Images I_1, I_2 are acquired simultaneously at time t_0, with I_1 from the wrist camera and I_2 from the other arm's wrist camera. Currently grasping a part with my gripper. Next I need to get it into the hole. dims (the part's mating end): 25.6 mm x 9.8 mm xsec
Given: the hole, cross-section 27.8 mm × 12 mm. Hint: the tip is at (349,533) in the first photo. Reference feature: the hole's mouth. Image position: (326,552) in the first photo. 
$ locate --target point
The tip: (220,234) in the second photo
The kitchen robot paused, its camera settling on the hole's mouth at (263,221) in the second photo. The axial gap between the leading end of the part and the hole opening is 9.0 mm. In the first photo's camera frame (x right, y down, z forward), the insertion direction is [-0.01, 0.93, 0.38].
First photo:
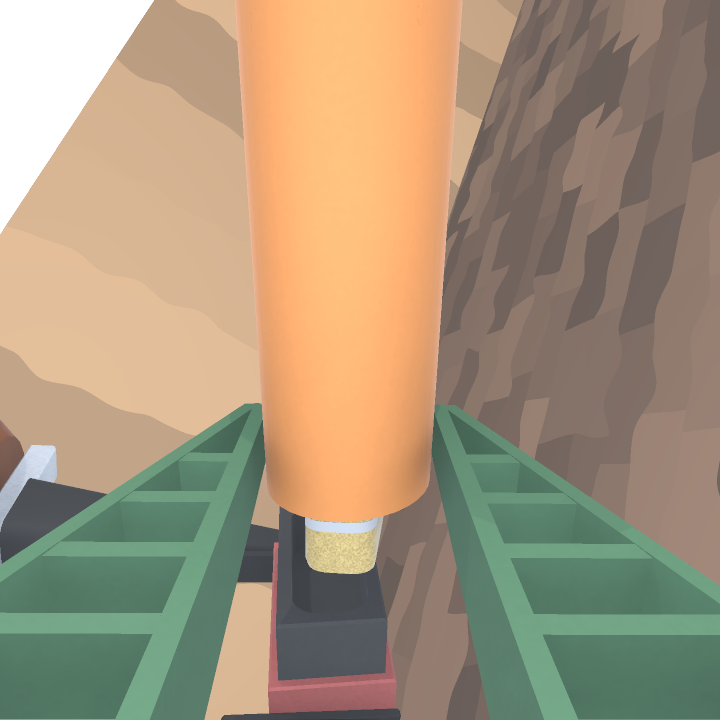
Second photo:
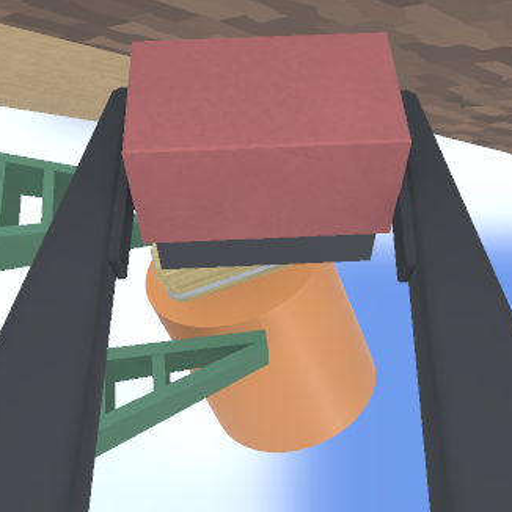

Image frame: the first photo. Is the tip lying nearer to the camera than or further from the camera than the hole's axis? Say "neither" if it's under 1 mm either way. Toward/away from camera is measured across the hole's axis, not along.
Nearer
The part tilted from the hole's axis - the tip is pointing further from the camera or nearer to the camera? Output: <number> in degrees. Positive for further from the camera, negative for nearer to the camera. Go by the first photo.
-12
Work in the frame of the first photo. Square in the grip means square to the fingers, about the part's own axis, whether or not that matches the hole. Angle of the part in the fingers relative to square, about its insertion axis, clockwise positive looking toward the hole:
+7°
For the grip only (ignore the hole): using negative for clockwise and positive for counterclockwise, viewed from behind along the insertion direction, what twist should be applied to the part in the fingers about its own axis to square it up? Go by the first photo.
7°
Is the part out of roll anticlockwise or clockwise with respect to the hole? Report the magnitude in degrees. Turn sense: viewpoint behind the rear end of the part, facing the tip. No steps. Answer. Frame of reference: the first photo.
Clockwise, 12 degrees
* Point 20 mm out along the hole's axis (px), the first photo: (325,448)
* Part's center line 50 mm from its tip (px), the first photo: (350,198)
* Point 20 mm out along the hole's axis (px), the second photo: (263,280)
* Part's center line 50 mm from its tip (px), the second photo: (275,346)
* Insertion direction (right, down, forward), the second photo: [-0.01, -0.66, -0.75]
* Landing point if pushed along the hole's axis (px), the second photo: (218,206)
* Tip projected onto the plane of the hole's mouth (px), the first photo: (349,580)
